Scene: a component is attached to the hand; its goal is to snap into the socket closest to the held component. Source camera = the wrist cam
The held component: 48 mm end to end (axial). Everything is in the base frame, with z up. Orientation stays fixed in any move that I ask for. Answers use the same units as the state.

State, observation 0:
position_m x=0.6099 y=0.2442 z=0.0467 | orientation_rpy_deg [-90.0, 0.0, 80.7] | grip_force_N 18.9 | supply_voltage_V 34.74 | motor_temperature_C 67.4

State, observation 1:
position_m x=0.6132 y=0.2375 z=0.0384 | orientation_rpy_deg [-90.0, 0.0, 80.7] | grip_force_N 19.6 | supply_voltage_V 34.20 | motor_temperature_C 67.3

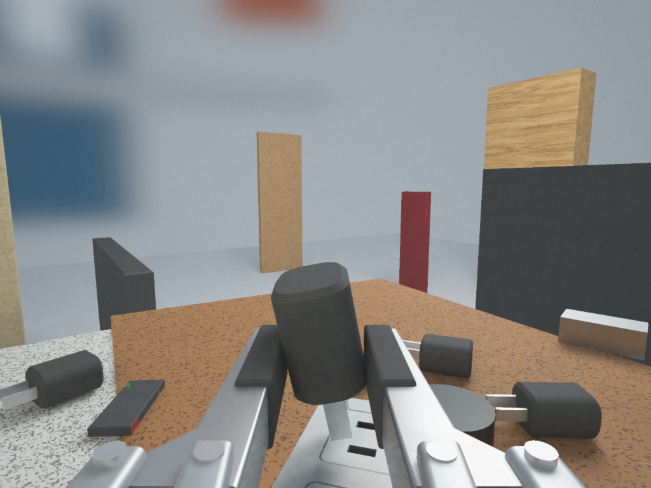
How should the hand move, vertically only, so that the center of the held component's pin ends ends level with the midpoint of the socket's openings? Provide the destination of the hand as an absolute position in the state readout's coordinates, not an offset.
x=0.6132 y=0.2375 z=0.0331
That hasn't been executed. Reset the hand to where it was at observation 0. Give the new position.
x=0.6099 y=0.2442 z=0.0467
